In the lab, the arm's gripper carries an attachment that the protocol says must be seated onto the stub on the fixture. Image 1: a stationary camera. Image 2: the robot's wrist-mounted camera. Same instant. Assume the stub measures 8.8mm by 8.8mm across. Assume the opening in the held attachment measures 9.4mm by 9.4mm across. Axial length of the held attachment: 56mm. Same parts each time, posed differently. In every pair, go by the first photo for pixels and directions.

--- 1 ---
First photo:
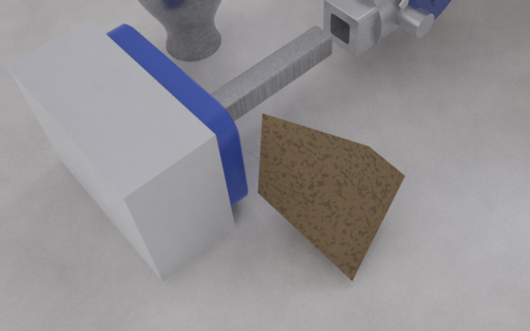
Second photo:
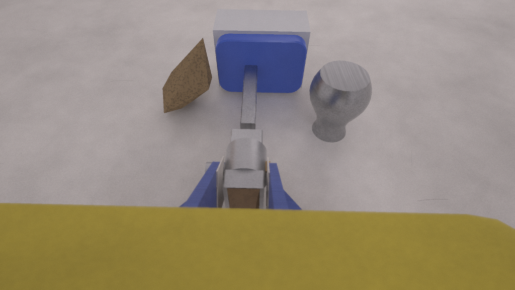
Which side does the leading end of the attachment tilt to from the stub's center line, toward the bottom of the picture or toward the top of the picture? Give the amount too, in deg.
0 degrees
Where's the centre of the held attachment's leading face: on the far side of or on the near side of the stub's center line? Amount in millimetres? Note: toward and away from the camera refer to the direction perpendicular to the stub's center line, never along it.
0.0 mm
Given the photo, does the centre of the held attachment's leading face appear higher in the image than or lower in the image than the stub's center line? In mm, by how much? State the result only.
0.0 mm
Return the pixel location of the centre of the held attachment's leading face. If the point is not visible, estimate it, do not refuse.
[339, 28]
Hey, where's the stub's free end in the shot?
[323, 40]
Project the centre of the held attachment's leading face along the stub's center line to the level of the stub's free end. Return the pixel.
[323, 40]

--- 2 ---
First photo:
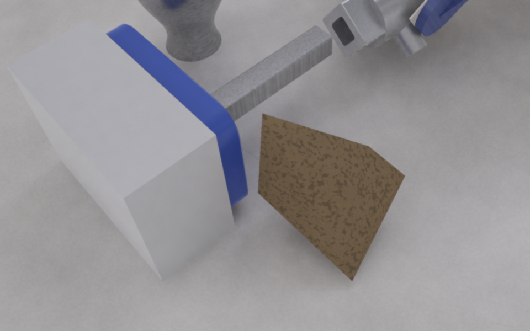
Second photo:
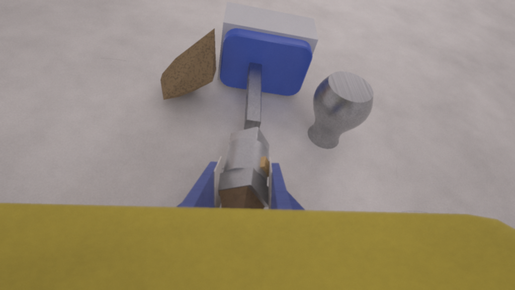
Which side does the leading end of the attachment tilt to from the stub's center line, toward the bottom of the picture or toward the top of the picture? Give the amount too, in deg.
up, 3 degrees
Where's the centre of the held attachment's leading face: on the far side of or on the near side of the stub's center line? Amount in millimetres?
far side, 0.8 mm
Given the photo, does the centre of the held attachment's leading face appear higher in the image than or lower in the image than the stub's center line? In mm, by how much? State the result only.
lower, 1.4 mm
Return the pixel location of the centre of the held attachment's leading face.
[343, 31]
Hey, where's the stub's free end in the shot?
[323, 40]
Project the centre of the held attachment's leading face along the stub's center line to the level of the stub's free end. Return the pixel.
[324, 44]

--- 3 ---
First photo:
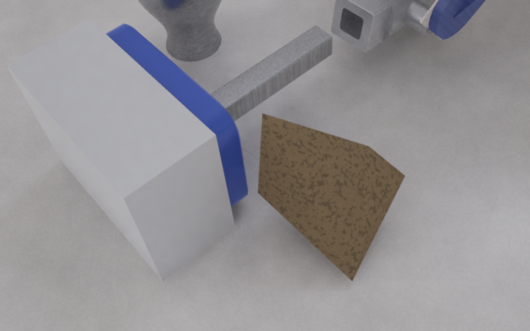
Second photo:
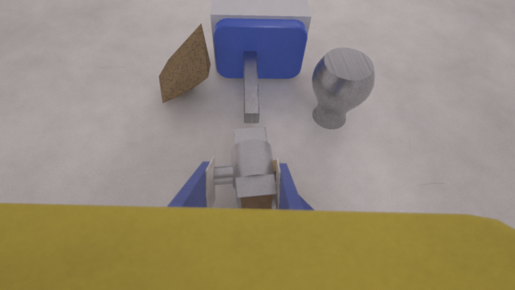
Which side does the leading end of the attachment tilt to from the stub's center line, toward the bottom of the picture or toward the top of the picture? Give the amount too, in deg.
0 degrees
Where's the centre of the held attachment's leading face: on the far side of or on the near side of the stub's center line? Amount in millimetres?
near side, 1.2 mm
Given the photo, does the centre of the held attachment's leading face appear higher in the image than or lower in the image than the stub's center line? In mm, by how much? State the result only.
lower, 0.8 mm
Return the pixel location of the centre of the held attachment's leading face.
[351, 24]
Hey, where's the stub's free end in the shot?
[323, 40]
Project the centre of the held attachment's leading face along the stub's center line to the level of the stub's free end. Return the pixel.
[326, 40]
